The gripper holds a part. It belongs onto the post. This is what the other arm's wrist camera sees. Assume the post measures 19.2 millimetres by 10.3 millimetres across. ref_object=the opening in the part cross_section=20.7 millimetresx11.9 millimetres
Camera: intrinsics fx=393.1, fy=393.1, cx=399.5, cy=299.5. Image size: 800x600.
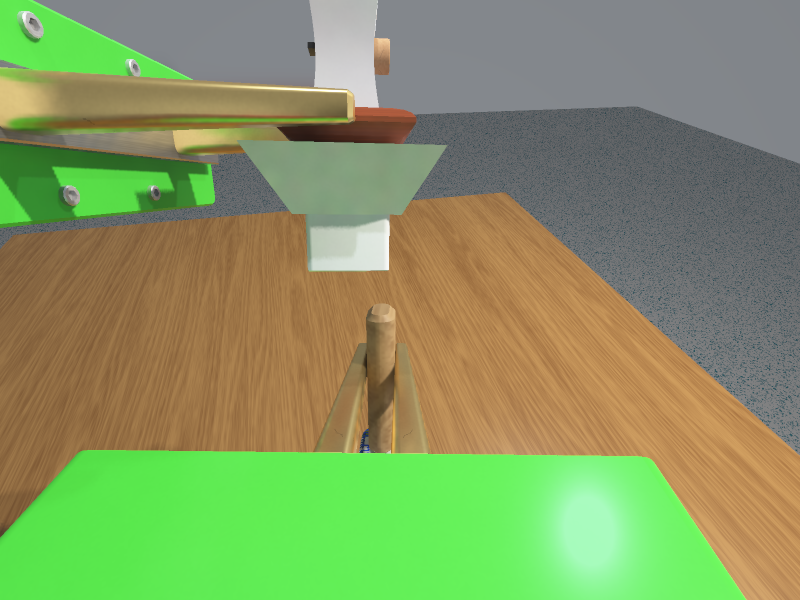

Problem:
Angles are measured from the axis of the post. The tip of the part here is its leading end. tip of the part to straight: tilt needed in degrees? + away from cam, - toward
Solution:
+3.1°
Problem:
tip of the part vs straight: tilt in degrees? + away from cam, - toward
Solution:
-3.1°
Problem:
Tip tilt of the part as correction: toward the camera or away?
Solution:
As correction, the tip should be tilted 3.1° away from the camera.
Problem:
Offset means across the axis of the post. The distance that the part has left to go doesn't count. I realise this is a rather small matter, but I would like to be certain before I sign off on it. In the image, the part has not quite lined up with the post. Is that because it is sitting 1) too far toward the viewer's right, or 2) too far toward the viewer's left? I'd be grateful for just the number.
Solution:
2
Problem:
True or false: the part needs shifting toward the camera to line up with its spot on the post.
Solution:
False
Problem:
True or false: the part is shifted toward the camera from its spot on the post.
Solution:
True
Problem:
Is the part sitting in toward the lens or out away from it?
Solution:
in
